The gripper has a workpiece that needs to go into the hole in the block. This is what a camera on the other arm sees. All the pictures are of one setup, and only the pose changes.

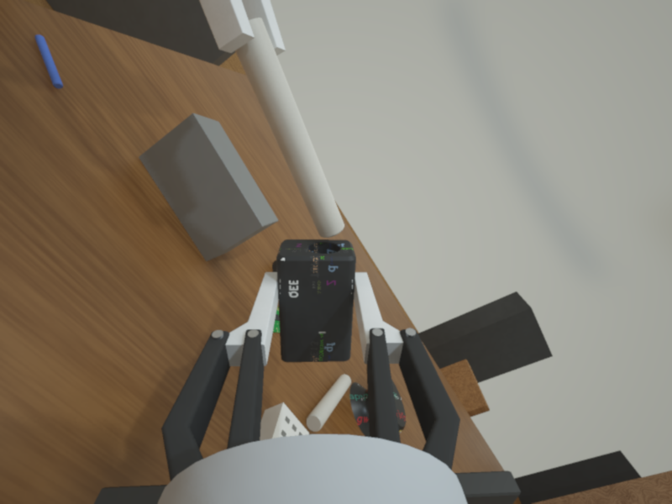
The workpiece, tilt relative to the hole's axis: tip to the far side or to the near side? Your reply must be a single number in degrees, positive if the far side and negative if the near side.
10
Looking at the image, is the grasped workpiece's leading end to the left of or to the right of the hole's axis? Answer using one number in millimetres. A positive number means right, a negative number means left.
4
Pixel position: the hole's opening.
(324, 247)

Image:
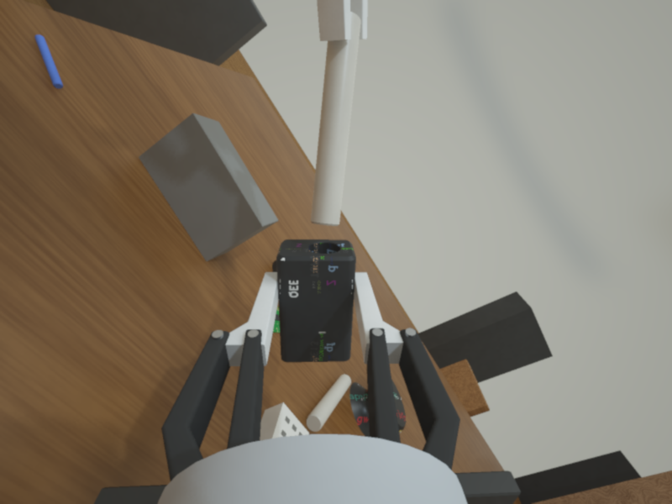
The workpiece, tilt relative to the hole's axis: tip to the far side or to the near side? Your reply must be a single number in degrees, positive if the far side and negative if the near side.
-13
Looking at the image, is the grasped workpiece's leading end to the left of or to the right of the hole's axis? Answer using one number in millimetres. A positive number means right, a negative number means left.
0
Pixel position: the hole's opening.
(324, 247)

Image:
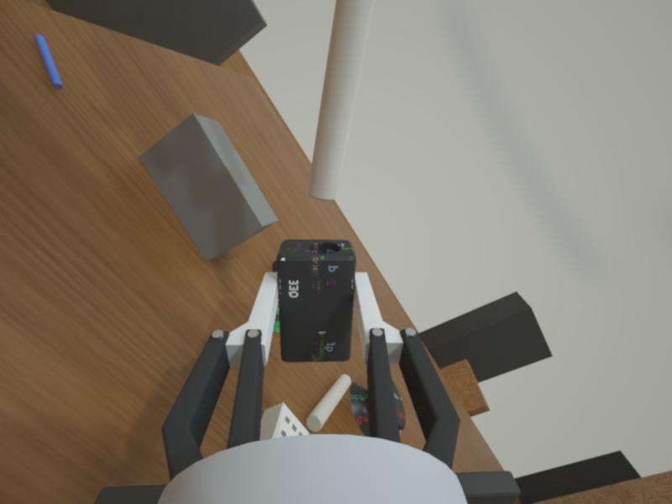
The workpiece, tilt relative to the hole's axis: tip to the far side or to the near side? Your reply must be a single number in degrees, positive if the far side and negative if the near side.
5
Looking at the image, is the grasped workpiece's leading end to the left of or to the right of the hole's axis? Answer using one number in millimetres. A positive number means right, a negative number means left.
-2
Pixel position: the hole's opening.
(324, 247)

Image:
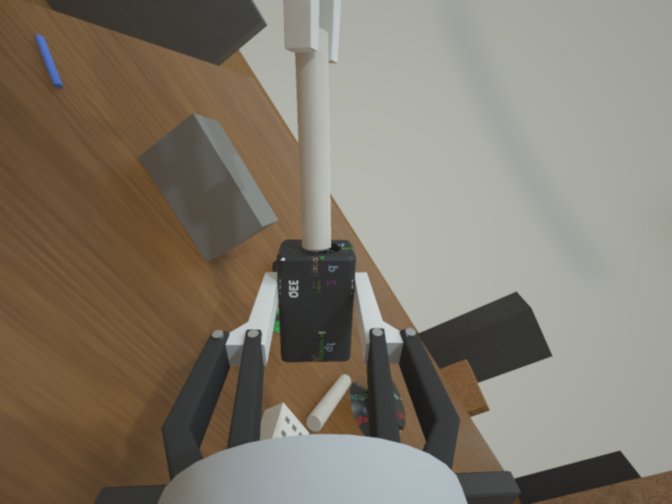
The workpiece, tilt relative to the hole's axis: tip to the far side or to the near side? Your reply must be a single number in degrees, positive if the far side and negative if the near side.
-8
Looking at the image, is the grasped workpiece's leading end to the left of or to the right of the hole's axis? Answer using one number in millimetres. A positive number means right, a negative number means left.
-4
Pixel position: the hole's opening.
(324, 247)

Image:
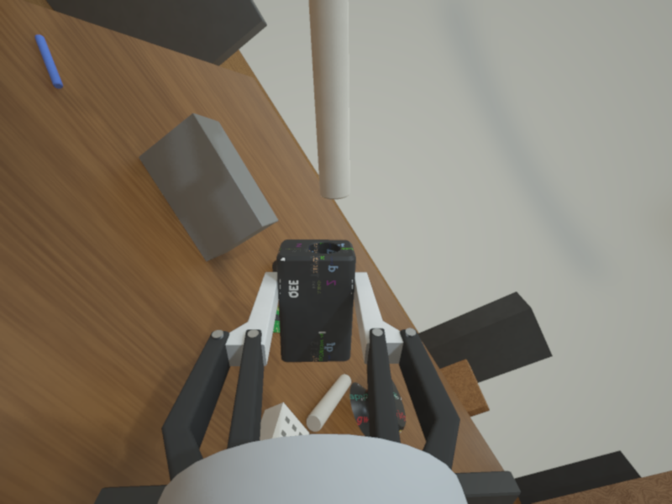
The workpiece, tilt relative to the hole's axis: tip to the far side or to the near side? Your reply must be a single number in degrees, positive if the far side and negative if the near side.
9
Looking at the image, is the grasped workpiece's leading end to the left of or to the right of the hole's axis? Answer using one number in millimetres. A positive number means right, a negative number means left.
5
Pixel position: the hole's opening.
(324, 247)

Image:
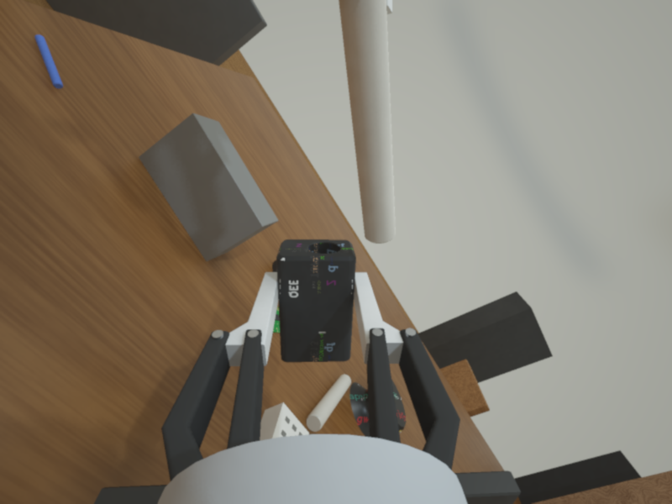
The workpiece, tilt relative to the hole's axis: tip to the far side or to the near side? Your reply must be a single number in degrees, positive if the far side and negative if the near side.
15
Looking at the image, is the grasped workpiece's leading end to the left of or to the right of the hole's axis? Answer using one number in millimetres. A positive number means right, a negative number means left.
31
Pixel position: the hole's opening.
(324, 247)

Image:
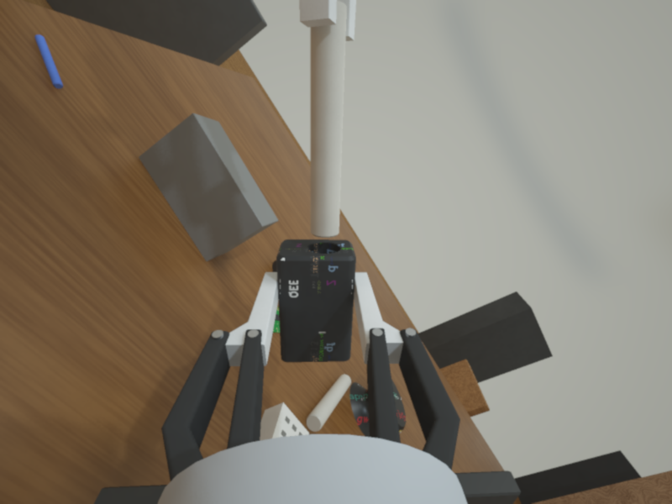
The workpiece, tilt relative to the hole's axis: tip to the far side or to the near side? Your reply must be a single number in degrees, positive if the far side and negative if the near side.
0
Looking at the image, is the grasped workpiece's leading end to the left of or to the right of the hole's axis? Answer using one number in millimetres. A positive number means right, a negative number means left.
0
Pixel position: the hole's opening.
(324, 247)
